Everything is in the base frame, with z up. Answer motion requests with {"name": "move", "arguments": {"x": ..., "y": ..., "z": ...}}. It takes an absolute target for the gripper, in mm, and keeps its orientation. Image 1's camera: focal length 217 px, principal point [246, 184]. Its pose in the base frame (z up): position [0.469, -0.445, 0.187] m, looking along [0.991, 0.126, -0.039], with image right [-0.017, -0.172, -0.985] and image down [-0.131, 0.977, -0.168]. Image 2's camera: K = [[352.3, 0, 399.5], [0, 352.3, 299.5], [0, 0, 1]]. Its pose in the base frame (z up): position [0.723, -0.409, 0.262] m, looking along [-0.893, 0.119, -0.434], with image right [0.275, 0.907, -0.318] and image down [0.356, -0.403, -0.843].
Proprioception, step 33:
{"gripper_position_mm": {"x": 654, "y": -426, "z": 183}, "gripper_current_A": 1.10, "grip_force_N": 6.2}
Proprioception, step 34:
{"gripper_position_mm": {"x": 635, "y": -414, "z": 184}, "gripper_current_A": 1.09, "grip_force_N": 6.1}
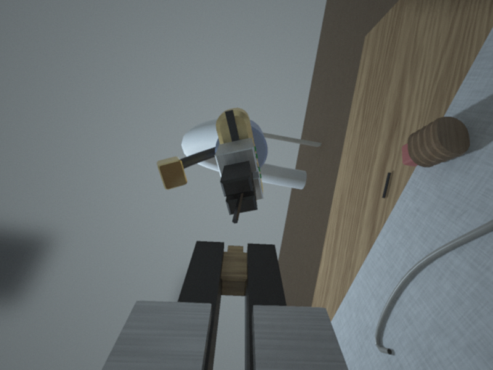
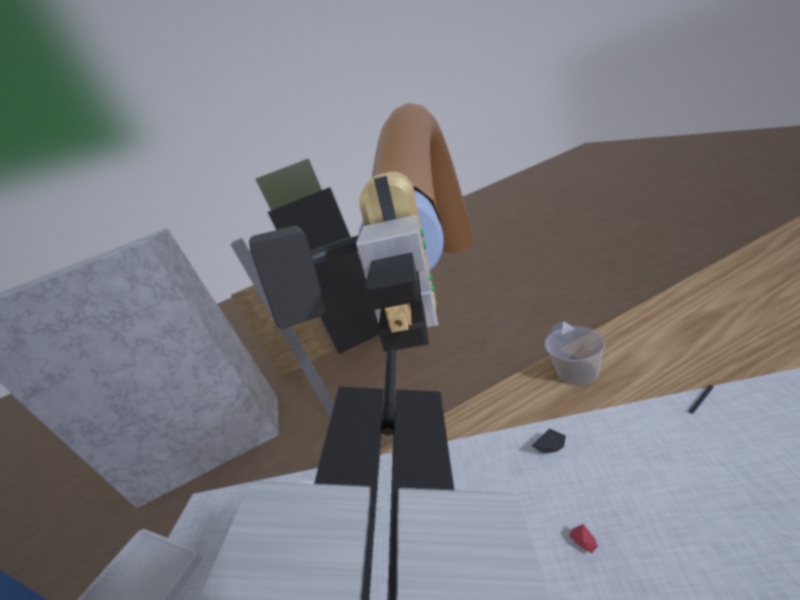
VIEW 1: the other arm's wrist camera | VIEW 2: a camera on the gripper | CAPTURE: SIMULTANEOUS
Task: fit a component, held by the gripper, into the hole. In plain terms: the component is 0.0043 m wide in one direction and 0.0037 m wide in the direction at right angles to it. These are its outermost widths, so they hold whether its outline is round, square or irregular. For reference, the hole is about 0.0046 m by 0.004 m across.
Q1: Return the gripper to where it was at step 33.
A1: {"name": "move", "arguments": {"x": 654, "y": -426, "z": 183}}
